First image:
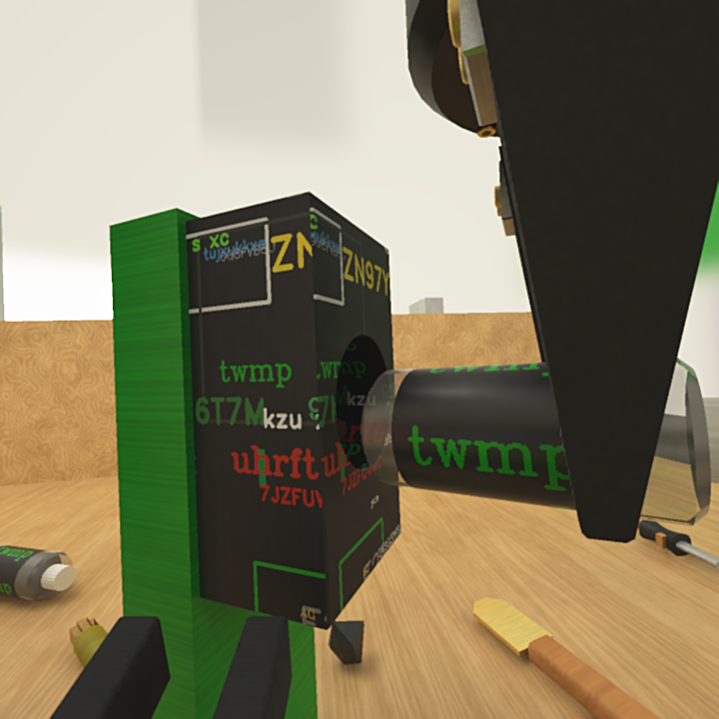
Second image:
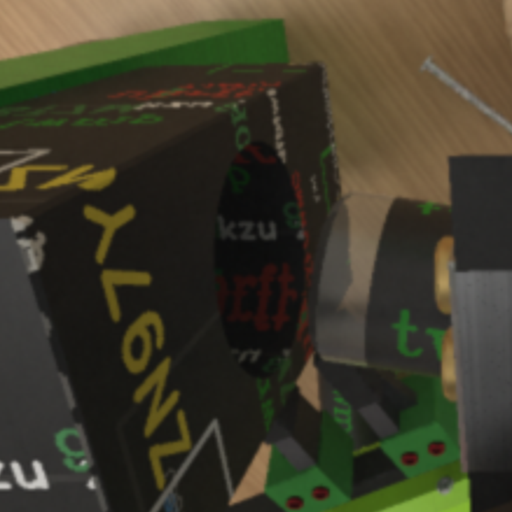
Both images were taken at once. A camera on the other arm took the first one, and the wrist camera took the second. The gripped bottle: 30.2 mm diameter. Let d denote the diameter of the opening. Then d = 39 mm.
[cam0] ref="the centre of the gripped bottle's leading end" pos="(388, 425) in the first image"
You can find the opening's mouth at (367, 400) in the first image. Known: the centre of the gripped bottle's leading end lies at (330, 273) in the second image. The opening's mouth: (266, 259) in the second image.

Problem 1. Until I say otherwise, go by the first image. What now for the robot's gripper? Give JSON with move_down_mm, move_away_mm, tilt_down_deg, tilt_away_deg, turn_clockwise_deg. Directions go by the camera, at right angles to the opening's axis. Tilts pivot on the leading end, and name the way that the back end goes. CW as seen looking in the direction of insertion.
{"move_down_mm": -6.8, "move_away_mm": 4.4, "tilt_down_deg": -1, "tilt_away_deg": 10, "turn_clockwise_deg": 0}

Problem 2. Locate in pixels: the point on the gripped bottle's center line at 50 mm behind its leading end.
(601, 434)

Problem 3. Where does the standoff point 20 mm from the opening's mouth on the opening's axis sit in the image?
(434, 400)

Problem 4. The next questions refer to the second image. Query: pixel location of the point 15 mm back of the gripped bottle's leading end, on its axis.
(415, 286)

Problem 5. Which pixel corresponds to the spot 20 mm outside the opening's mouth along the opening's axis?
(387, 258)

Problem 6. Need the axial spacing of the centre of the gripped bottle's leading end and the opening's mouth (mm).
8 mm

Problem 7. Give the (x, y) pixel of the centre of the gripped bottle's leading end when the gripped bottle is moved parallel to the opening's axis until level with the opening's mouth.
(283, 273)

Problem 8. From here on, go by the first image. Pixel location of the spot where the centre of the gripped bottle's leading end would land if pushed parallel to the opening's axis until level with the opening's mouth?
(360, 424)
